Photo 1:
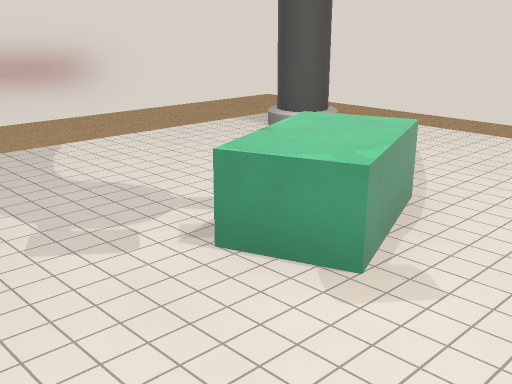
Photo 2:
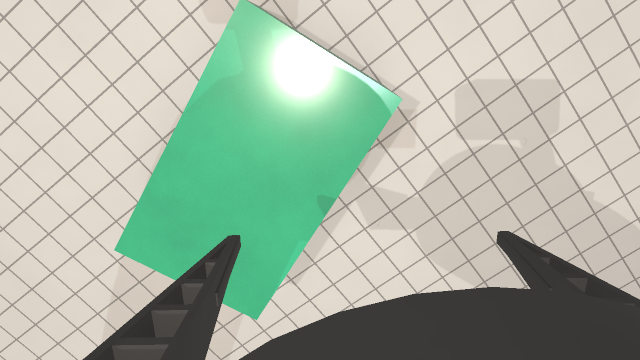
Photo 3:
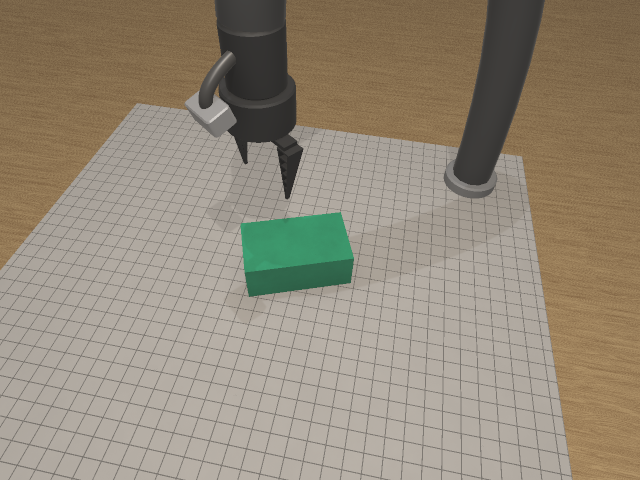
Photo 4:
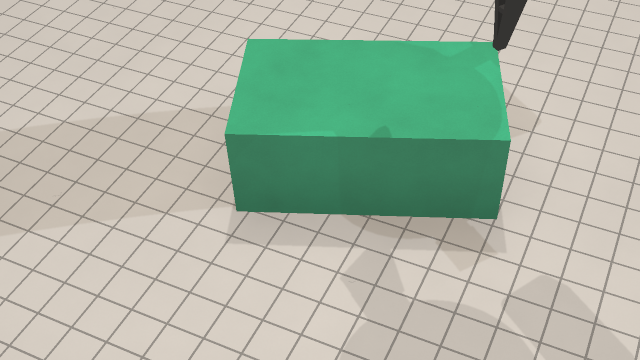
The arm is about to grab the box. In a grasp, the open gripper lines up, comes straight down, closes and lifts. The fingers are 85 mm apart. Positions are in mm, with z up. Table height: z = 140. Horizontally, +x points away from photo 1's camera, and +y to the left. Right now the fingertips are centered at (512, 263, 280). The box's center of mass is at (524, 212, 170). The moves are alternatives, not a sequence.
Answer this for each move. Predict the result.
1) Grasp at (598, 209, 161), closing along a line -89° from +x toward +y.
It slips out of the fingers as they lift.
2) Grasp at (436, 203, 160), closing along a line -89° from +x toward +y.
It slips out as the fingers close.
